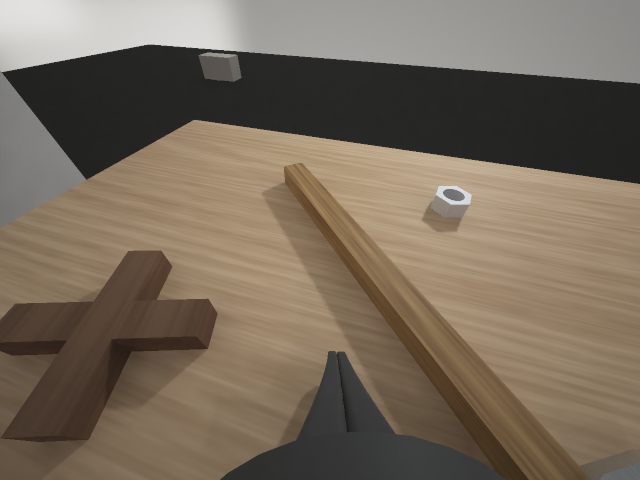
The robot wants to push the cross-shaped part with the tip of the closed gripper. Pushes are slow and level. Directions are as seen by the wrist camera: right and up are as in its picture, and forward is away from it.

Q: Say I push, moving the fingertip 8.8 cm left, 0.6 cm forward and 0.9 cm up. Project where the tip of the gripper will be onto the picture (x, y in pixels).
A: (158, 334)

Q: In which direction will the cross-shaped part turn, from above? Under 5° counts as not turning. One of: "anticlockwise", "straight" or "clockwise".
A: straight
